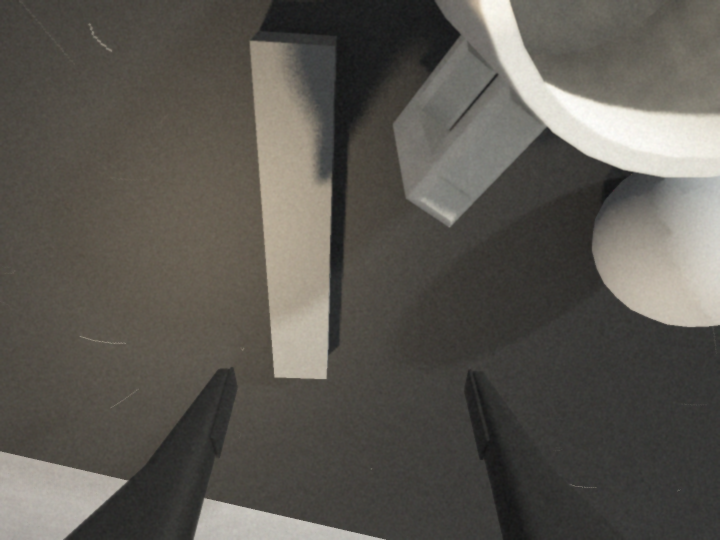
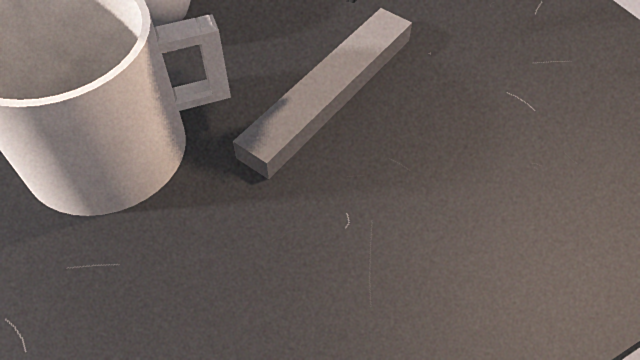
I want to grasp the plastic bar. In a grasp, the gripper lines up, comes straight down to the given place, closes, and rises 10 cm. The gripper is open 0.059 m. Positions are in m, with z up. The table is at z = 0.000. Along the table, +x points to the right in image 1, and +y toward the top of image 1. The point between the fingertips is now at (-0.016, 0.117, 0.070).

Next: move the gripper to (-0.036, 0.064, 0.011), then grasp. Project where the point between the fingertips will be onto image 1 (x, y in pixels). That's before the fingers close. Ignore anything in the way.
(305, 351)

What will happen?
It's held firmly, and lifts cleanly.

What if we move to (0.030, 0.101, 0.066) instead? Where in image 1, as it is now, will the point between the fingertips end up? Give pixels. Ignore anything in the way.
(512, 401)

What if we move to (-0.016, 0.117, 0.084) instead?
(350, 426)
